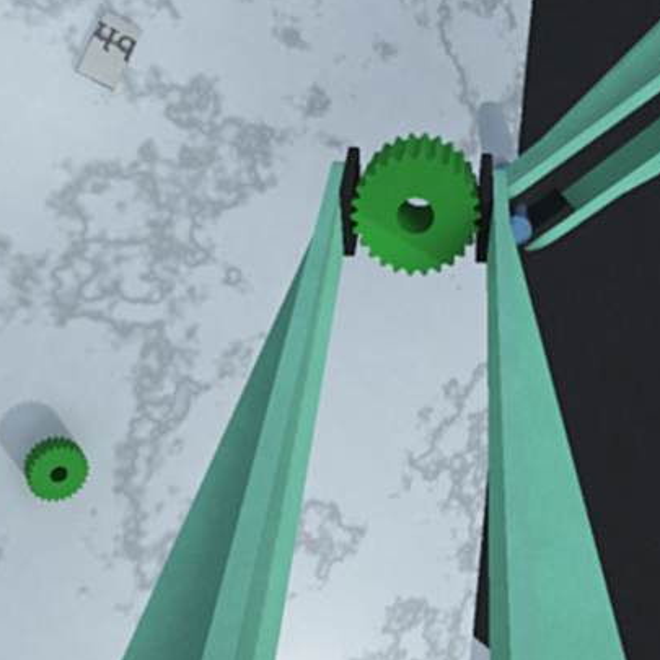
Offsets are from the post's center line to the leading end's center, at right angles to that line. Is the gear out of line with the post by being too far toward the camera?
Yes
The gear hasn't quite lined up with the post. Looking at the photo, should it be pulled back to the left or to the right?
It should be pulled back to the right.
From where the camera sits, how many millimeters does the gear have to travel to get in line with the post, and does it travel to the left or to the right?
20 mm, to the right
